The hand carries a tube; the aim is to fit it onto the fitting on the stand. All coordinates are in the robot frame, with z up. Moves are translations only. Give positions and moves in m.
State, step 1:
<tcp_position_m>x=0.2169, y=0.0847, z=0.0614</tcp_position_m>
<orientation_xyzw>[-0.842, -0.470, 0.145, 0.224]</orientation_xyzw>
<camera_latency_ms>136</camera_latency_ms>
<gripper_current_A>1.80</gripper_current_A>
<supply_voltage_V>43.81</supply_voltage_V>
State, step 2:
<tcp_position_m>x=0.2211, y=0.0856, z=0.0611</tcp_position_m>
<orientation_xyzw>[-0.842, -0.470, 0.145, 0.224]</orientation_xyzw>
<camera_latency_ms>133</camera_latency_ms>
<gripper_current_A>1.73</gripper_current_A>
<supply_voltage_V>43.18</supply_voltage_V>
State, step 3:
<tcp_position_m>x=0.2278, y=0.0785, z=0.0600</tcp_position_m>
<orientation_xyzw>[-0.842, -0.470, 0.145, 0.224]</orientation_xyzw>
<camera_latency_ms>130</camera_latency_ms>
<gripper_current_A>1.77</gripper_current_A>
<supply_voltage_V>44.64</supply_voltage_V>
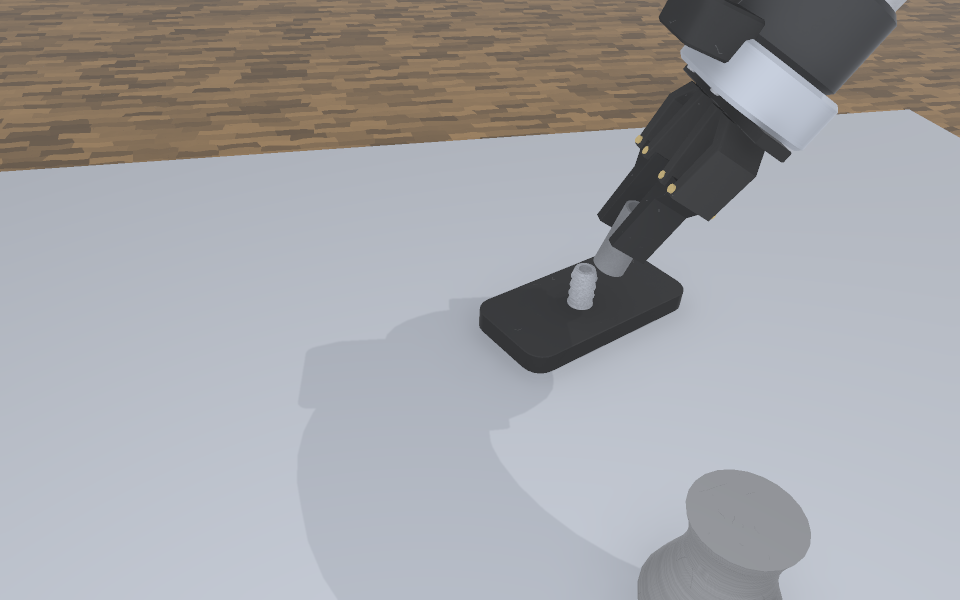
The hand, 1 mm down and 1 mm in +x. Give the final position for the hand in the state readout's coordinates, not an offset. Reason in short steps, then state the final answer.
Now at x=0.2278, y=0.0785, z=0.0600
Move by x=0.0010, y=0.0000, z=-0.0010
x: 0.2278 + 0.0010 = 0.2288
y: 0.0785 + 0.0000 = 0.0785
z: 0.0600 - 0.0010 = 0.0590
=> x=0.2288, y=0.0785, z=0.0590
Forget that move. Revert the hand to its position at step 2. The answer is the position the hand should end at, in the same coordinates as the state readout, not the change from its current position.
x=0.2211, y=0.0856, z=0.0611
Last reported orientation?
[-0.842, -0.470, 0.145, 0.224]
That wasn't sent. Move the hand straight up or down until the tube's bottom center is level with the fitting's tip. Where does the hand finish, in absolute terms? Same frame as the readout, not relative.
x=0.2278, y=0.0785, z=0.0566
